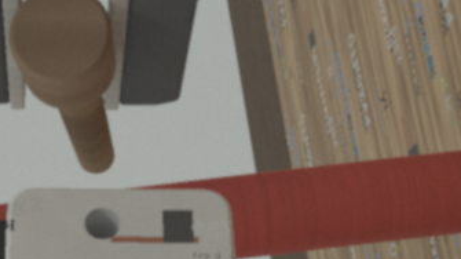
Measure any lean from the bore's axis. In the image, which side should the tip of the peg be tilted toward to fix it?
Left
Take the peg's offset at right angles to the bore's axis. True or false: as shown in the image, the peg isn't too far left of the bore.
False
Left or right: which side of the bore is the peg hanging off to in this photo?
left
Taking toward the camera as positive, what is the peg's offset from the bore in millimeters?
-1 mm
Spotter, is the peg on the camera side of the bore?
No
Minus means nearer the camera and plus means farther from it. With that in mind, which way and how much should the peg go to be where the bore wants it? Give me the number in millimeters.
-1 mm
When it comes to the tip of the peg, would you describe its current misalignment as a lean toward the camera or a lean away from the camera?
Away
